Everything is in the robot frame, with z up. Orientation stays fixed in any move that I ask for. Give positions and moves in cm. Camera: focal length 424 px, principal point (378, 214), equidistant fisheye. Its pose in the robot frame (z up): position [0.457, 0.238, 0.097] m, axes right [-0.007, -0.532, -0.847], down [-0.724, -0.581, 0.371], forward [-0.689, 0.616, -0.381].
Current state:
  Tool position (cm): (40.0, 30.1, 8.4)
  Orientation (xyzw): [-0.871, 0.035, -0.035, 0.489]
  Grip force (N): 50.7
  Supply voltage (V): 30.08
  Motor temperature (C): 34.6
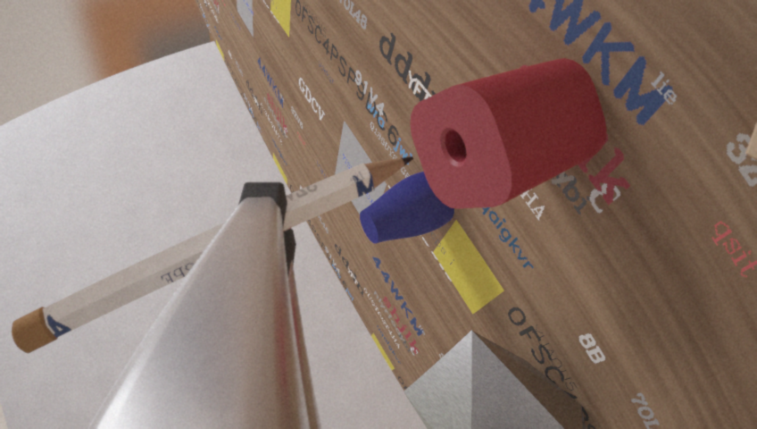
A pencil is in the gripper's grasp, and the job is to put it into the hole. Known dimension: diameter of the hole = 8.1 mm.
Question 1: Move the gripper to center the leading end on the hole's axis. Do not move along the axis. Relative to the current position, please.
(0.0, -0.1, 0.0)
